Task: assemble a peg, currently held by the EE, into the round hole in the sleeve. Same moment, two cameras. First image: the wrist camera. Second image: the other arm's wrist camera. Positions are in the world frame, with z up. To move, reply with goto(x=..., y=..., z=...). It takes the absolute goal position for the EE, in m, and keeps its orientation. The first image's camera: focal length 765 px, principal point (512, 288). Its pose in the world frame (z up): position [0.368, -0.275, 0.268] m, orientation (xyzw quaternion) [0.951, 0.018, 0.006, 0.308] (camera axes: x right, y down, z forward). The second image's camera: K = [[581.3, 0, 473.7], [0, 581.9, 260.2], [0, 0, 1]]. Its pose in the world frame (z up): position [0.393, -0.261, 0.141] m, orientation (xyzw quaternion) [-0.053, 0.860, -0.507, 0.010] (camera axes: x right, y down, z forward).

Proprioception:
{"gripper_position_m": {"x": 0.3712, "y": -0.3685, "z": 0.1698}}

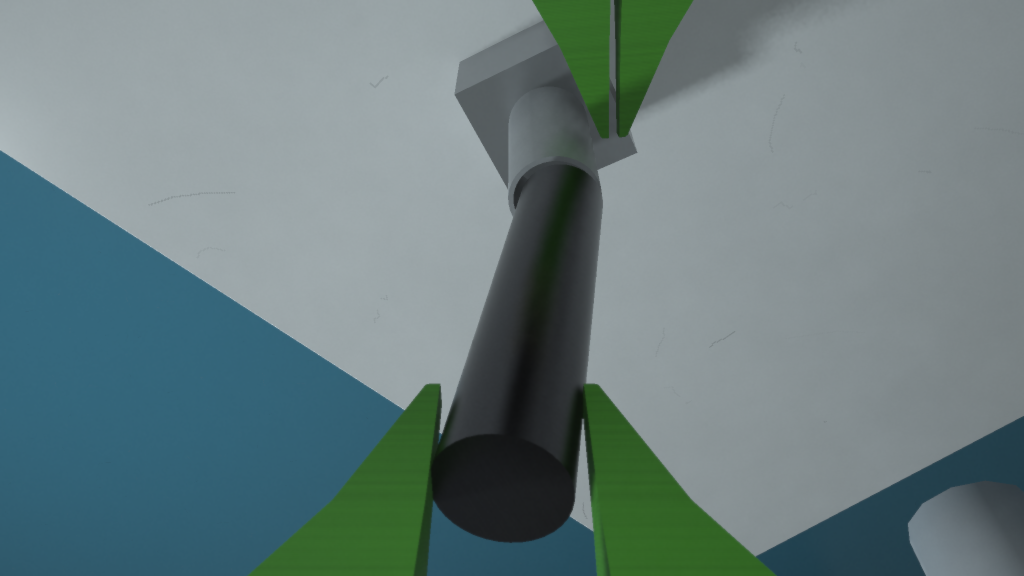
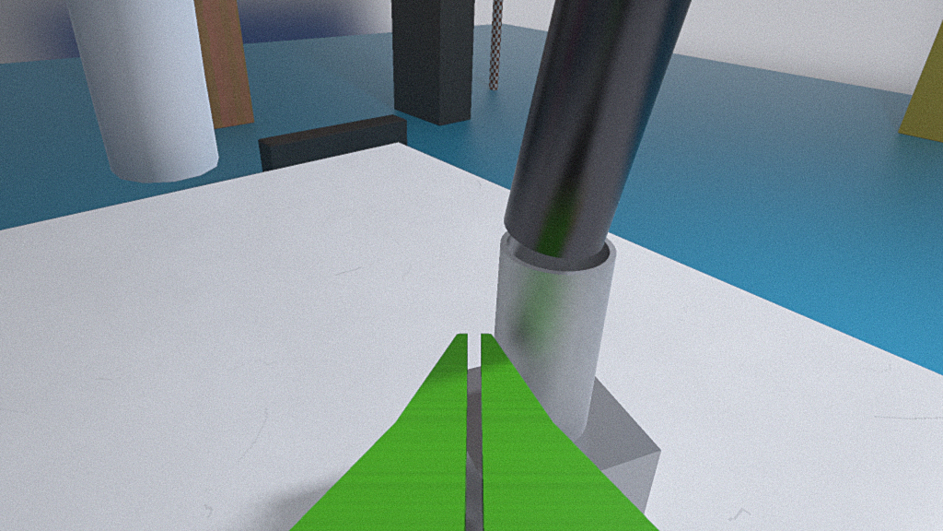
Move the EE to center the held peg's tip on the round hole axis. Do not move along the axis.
goto(x=0.3698, y=-0.3697, z=0.1698)
